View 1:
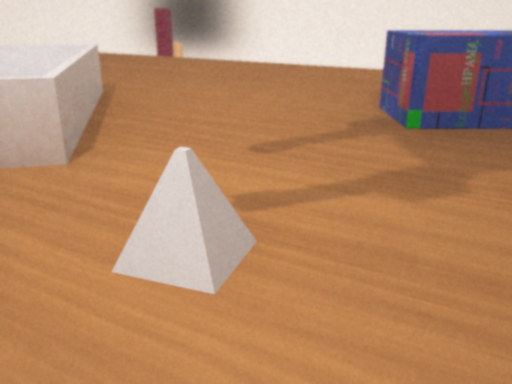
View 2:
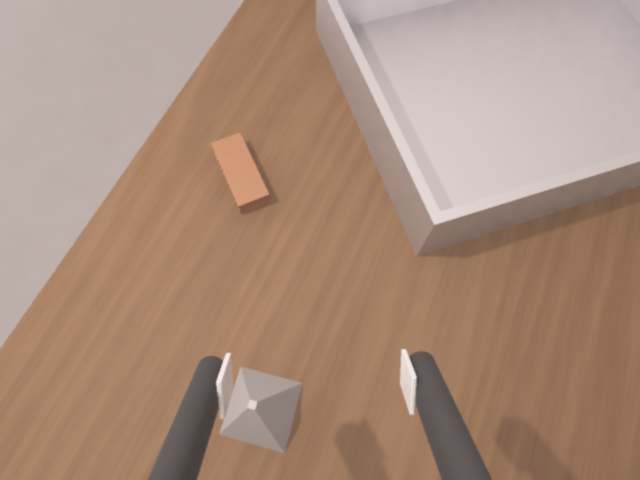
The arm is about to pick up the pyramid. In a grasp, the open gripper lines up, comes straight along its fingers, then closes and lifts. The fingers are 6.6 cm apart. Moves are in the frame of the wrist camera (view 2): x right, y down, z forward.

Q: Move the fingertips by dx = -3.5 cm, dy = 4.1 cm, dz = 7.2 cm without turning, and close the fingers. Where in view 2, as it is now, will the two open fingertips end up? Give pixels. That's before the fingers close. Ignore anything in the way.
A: [194, 405] and [313, 402]

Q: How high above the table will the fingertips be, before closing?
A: 2.2 cm

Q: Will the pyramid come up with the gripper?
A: Yes
